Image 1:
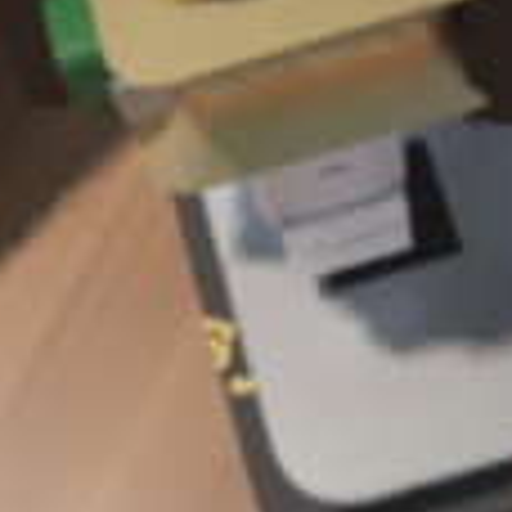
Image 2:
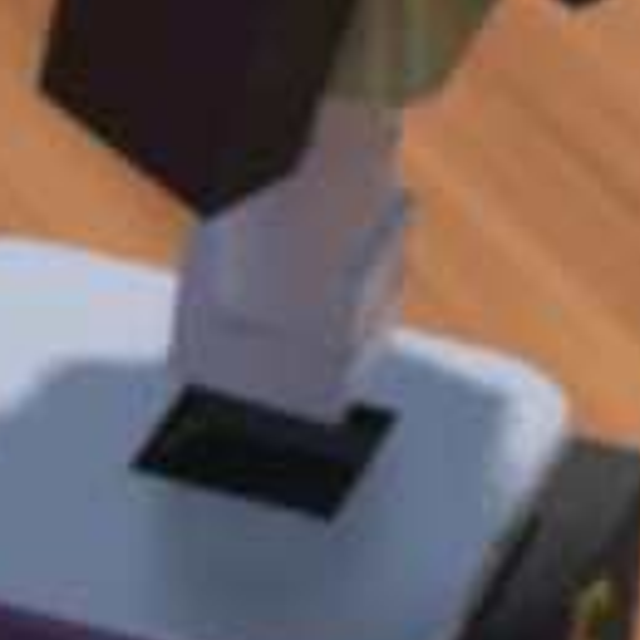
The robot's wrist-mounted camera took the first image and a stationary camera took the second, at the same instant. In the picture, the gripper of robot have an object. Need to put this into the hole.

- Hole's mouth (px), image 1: (379, 212)
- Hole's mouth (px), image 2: (265, 440)
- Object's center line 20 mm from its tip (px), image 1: (311, 88)
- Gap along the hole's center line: 3.0 mm
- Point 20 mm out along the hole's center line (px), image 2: (291, 117)
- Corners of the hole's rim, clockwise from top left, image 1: (299, 175), (422, 139), (461, 251), (334, 289)

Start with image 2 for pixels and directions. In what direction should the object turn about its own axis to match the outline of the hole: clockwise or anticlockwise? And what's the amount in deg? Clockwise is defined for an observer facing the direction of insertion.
1 deg clockwise
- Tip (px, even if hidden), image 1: (336, 216)
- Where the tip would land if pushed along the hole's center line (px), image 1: (339, 231)

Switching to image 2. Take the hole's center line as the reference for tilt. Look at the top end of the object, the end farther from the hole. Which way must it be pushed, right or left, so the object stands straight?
Left

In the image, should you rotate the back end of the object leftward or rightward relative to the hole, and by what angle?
Leftward, 3°
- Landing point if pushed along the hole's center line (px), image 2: (276, 403)
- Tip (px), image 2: (280, 356)
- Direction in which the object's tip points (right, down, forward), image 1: [0.04, 0.50, 0.87]

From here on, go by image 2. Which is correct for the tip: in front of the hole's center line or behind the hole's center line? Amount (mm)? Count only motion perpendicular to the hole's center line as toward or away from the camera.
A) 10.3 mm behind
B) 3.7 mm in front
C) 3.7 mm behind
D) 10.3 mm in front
C

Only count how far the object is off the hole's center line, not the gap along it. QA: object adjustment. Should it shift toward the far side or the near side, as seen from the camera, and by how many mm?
Near side, 3.7 mm
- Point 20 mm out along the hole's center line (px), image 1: (361, 101)

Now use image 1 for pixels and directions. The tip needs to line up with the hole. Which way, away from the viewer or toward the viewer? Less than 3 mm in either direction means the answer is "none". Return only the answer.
none
